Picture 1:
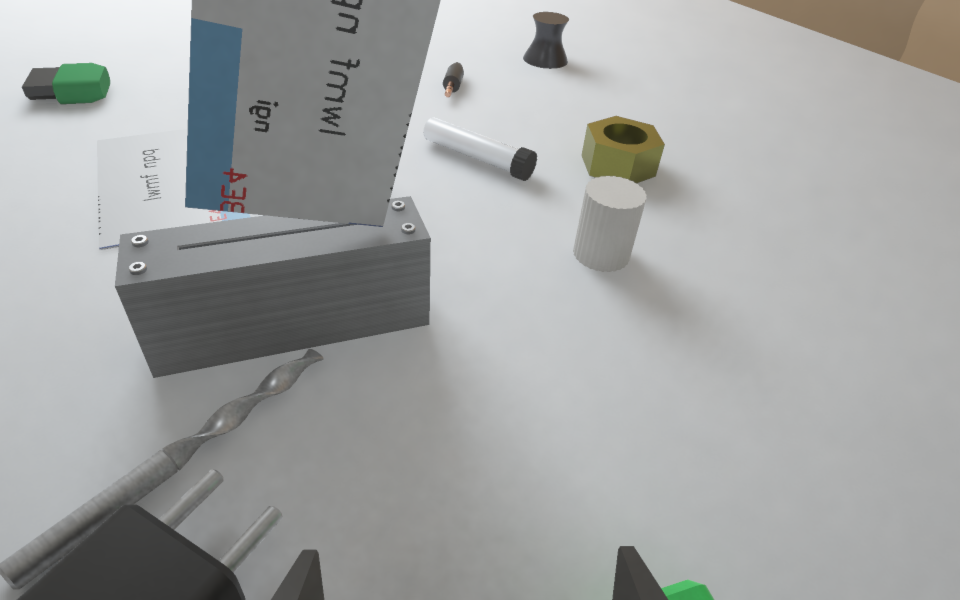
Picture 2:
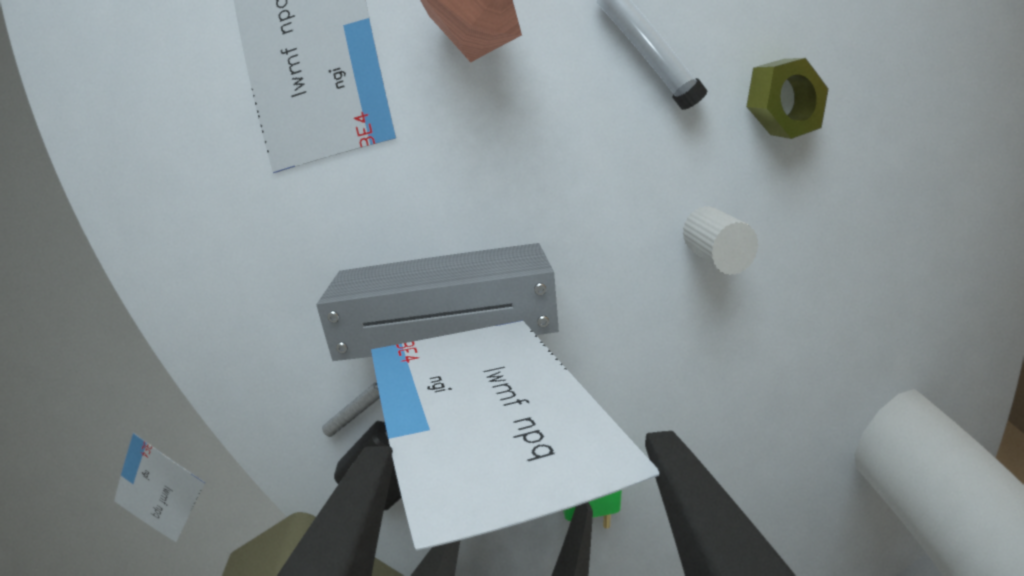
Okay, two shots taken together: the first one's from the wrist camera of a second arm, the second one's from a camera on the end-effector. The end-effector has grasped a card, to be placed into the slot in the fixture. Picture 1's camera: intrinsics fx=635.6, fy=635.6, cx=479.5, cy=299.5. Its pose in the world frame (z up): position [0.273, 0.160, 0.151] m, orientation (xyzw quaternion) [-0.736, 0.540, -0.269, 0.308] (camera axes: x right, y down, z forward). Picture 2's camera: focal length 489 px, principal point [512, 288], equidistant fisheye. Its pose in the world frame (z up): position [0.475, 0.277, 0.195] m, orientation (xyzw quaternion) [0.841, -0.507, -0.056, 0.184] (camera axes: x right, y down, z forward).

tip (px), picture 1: [289, 217]
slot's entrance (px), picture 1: [277, 233]
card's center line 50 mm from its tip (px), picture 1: [315, 42]
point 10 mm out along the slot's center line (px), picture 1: [272, 205]
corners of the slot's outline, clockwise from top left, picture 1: [182, 245], [365, 220], [366, 222], [182, 248]
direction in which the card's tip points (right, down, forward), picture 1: [-0.30, 0.75, 0.59]
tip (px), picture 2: [448, 335]
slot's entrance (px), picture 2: [436, 315]
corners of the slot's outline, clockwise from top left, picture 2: [365, 323], [508, 304], [509, 307], [366, 326]
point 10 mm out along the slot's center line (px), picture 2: [434, 328]
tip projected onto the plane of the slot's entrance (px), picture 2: [449, 325]
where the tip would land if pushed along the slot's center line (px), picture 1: [293, 240]
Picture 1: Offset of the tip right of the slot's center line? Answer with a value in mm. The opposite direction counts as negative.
4.1
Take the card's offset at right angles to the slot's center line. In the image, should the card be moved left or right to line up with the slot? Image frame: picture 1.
Left
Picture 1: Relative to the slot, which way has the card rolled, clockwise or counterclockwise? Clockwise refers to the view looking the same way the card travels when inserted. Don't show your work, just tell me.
clockwise
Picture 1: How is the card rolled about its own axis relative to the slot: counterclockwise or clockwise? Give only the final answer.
clockwise
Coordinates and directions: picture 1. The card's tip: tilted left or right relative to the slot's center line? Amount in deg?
left, 14.3°
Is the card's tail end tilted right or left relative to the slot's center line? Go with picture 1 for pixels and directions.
right
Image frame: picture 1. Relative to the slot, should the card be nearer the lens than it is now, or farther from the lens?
Farther
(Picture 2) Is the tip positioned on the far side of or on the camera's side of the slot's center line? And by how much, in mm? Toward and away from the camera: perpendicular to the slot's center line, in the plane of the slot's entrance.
far side, 3.3 mm
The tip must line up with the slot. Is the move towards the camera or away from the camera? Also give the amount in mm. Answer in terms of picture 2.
towards, 3.3 mm
